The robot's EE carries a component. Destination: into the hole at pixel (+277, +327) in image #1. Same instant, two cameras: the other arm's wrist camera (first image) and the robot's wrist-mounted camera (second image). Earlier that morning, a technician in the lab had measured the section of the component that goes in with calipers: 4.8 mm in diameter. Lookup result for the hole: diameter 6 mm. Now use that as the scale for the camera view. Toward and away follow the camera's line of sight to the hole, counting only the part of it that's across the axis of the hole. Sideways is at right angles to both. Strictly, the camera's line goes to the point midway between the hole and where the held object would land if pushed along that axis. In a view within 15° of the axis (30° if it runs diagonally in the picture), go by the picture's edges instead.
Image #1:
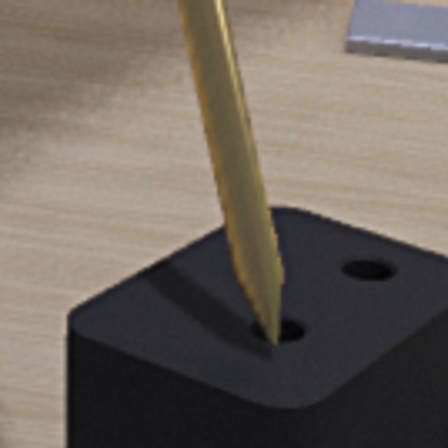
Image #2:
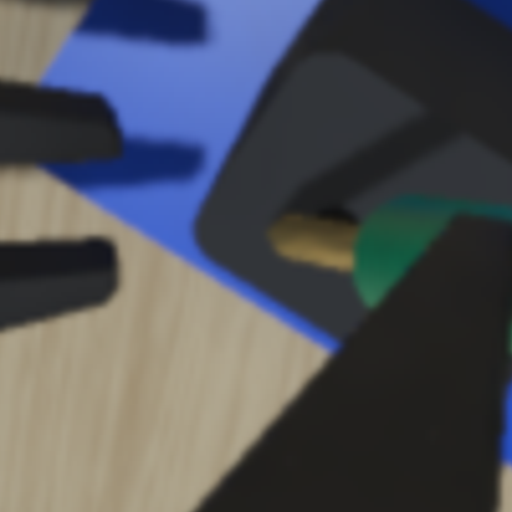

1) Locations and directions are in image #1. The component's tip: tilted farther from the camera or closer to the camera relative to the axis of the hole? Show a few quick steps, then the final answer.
If it were straight, the component would be seen about 62° from end-on
It's seen about 91° from end-on
Its tail end leans 91 - 62 = 29° farther from the camera, so its tip points closer to the camera
Answer: Closer

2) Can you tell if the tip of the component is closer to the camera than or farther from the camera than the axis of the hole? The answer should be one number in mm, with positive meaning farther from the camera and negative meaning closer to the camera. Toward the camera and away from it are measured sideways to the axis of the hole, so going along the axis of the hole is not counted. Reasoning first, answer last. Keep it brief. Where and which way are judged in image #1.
Image #1: tip at (274, 345), hole at (277, 327)
Image #2: tip at (269, 231), hole at (334, 232)
Let g be the gap along the axis, d the offset away from image #1's camera, and s the offset to the right in image #1
s ≈ -0.1 mm
In image #1 it looks -1.8 mm out along the axis: 0.89 g + 0.46 d = -1.8
In image #2 it looks -7.3 mm across the axis (right is positive): 0.97 d + 0.24 s = -7.3
Solving: g = 1.9 mm, d = -7.5 mm
Answer: -7.5

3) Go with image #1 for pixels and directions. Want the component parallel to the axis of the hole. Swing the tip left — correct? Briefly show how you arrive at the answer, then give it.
Tip at (274, 345)
30 mm back along its center line: (212, 55)
If it were straight, that would be at (298, 60)
The difference has a component of 90.3 px left
At about 10.28 px/mm, that's 90.3 / 10.28 = 8.8 mm
Its tail end leans asin(8.8 / 30) = 17° that way, so its tip points right
Answer: Yes
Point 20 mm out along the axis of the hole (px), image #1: (292, 150)
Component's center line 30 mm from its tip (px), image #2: (370, 250)
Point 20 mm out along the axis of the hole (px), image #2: (312, 298)
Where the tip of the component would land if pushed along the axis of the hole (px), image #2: (271, 226)
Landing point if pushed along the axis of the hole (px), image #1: (272, 360)

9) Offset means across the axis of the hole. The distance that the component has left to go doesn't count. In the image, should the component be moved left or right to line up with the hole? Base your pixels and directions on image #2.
Right
